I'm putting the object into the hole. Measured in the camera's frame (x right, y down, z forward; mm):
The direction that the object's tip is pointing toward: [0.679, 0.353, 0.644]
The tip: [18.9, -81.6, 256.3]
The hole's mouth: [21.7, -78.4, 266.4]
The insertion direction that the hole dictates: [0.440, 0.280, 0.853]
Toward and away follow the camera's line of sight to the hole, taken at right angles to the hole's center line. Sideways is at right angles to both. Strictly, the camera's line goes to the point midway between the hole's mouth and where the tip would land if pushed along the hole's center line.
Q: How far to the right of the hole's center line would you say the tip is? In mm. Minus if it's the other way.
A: +1.8

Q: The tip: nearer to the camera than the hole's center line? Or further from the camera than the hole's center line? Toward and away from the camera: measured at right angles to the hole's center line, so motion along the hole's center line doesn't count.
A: nearer

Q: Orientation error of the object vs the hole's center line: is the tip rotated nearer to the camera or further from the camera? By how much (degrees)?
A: 15° nearer

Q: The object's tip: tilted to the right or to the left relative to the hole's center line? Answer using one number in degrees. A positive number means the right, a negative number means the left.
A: +12
